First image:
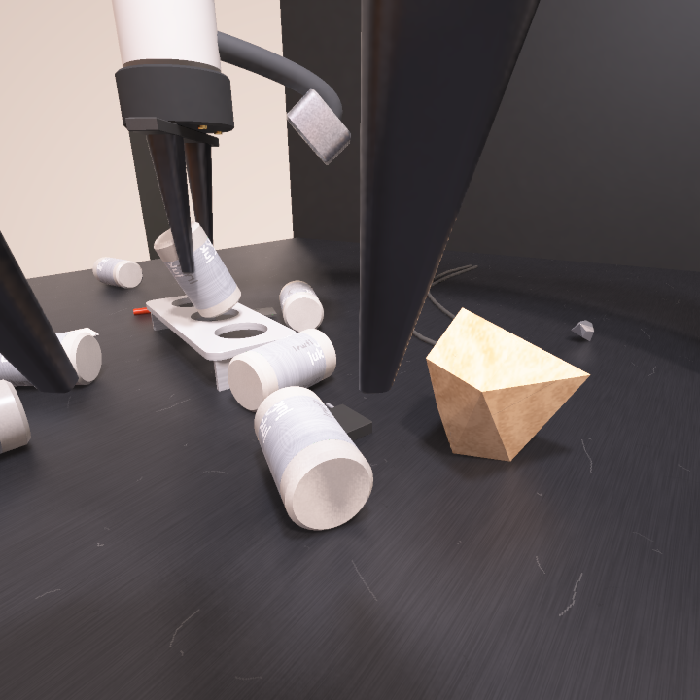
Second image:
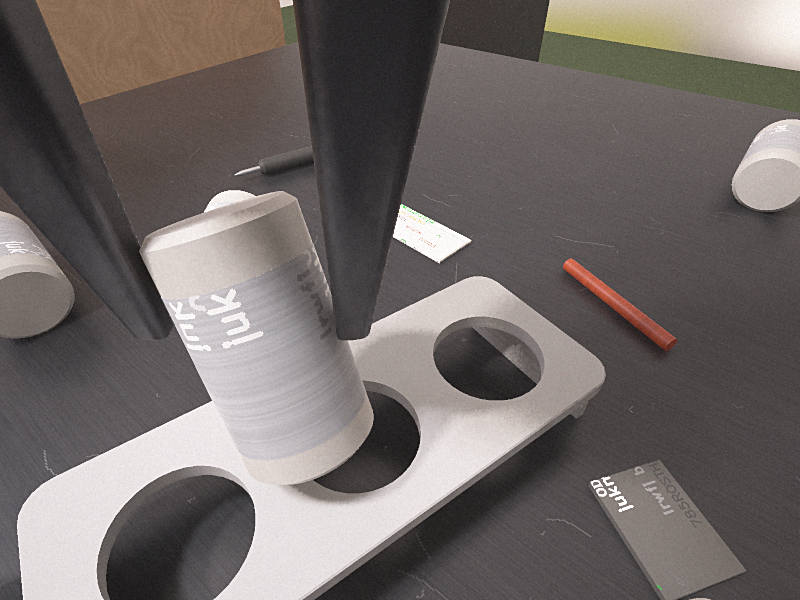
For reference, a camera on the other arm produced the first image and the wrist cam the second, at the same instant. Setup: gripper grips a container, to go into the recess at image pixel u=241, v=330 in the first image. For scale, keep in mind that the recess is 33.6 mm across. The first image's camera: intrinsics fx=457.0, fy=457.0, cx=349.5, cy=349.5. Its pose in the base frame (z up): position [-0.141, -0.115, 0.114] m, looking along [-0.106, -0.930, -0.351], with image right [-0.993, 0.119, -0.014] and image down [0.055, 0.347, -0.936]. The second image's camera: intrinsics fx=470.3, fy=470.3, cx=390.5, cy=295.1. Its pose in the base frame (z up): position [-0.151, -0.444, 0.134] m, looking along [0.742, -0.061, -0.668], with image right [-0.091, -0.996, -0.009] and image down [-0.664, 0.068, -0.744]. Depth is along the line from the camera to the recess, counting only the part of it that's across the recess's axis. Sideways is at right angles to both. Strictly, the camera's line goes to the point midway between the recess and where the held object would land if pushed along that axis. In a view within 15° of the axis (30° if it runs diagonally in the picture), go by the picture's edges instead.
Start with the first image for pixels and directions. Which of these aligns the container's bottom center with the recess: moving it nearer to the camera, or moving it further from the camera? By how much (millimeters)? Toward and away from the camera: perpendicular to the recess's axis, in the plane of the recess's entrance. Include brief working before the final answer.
The first image: bottom at (222, 305), recess at (241, 330)
The second image: bottom at (312, 441), recess at (179, 535)
Let g be the gap along the axis, d the offset away from the first image's camera, and s the offset to the right in the first image
s ≈ -10.6 mm
In the first image it looks 18.4 mm out along the axis: 0.95 g + 0.3 d + 0.01 s = 18.4
In the second image it looks 32.5 mm across the axis (right is positive): 0.82 d - 0.57 s = 32.5
Solving: g = 9.3 mm, d = 32.3 mm
=> 32.3 mm nearer
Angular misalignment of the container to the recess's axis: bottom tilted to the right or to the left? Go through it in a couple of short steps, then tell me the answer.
Bottom at (222, 305)
30 mm back along its center line: (198, 268)
If it were straight, that would be at (217, 261)
The difference has a component of 19.1 px to the left
At about 1.58 px/mm, that's 19.1 / 1.58 = 12.1 mm
Its tail end leans asin(12.1 / 30) = 24° that way, so its bottom points to the right
=> right
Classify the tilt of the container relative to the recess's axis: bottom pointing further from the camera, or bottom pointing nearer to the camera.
further
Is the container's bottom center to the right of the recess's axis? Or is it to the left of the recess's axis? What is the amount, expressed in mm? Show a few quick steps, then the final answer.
Bottom at (222, 305), recess at (241, 330)
Gap along the axis ≈ 9.2 mm
Pushed straight in, it lands at (223, 317)
Its miss has a component of 16.3 px to the left
Scale that way ≈ 1.54 px/mm
Offset = 16.3 / 1.54 = 10.6 mm
=> 10.6 mm left
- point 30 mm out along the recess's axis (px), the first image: (236, 284)
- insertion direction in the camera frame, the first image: [0.01, 0.94, 0.35]
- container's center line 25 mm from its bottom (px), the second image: (275, 350)
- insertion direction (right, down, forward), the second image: [0.01, 0.74, 0.67]
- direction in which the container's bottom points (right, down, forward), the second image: [0.28, 0.90, 0.34]
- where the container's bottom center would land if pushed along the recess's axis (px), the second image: (317, 460)
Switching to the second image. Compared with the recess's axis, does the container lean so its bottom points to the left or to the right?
right
